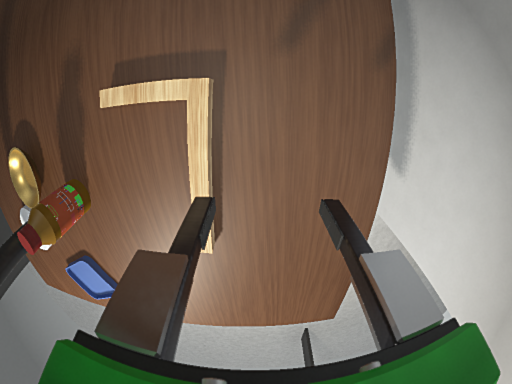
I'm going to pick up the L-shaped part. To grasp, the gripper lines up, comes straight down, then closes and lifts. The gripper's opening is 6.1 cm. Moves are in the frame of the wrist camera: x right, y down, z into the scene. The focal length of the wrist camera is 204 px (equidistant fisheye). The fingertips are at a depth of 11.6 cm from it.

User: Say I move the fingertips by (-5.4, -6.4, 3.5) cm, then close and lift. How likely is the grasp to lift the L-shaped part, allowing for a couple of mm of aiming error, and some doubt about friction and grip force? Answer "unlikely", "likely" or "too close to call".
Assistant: likely

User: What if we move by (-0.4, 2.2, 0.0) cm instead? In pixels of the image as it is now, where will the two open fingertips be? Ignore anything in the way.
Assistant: (210, 240) and (313, 241)

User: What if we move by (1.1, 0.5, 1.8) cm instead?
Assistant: (237, 209) and (326, 210)
